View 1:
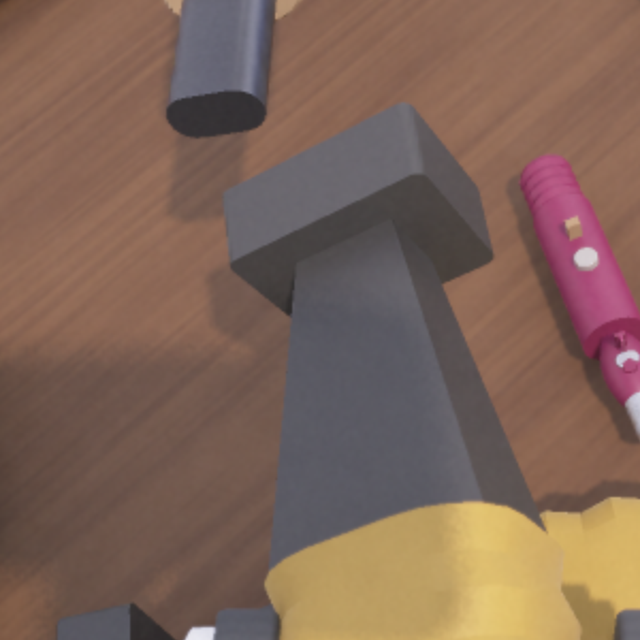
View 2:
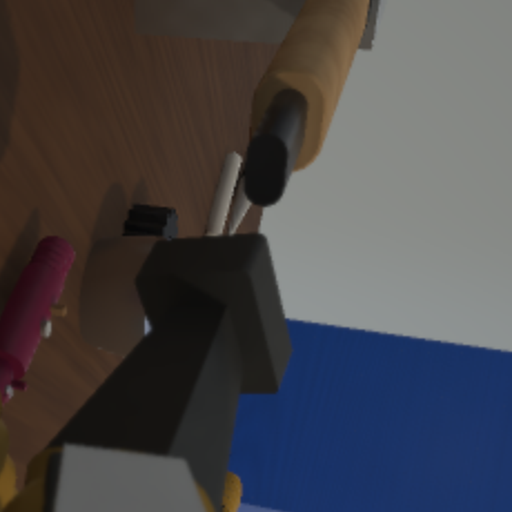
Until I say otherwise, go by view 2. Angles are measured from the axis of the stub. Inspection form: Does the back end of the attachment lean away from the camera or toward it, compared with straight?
The back end leans 10° away from the camera.

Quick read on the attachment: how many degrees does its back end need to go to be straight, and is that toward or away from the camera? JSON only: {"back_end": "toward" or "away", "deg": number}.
{"back_end": "toward", "deg": 10}

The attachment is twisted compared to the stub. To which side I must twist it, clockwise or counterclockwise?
Clockwise

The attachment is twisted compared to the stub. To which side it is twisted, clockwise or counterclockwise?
Counterclockwise

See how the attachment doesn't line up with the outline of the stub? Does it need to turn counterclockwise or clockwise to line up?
clockwise

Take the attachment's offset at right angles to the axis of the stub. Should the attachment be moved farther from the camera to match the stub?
No

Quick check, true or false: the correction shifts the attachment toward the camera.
True

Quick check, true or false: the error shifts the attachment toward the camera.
False
